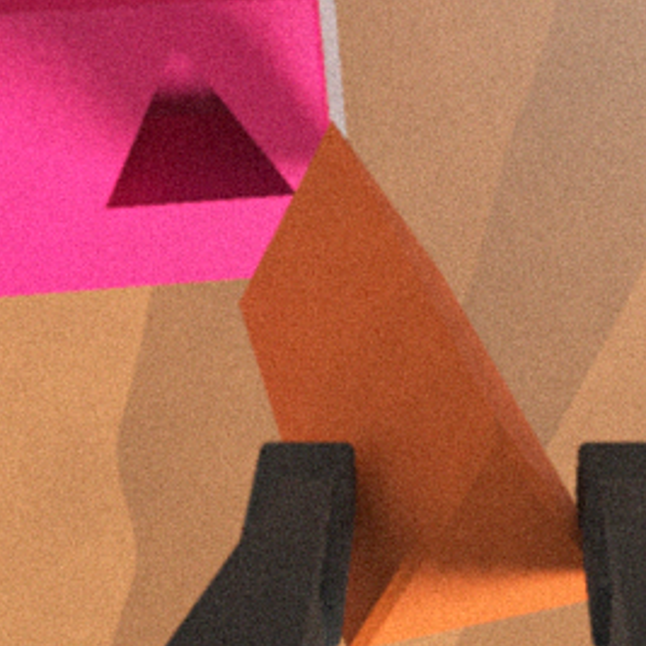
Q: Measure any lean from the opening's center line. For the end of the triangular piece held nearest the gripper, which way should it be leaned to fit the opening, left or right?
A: left
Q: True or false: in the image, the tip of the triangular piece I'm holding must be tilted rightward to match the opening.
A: True
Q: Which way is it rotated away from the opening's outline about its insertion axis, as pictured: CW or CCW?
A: CW
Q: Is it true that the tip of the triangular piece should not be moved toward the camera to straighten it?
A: No
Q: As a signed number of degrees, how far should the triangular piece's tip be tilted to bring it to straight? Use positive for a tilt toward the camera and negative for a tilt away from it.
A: +3°
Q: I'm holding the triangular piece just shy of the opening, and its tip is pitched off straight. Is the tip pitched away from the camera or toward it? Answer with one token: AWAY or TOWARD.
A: AWAY
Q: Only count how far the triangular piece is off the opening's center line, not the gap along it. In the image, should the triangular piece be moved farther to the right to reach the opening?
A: No
